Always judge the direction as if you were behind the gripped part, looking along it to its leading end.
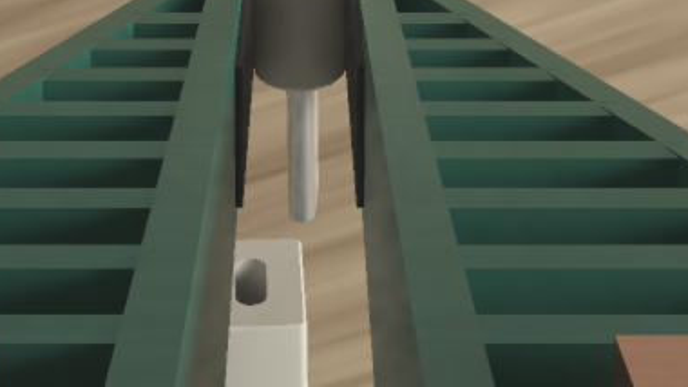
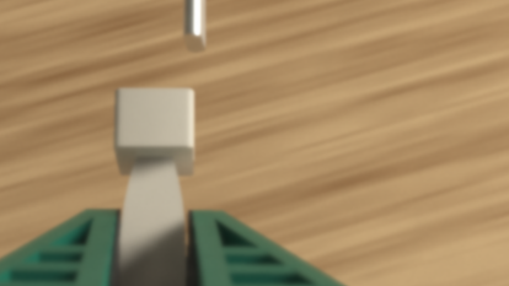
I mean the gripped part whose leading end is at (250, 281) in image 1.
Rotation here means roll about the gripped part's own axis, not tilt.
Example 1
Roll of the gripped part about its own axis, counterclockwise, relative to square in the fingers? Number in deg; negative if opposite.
+2
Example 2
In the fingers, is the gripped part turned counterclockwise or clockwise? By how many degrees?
counterclockwise, 2°
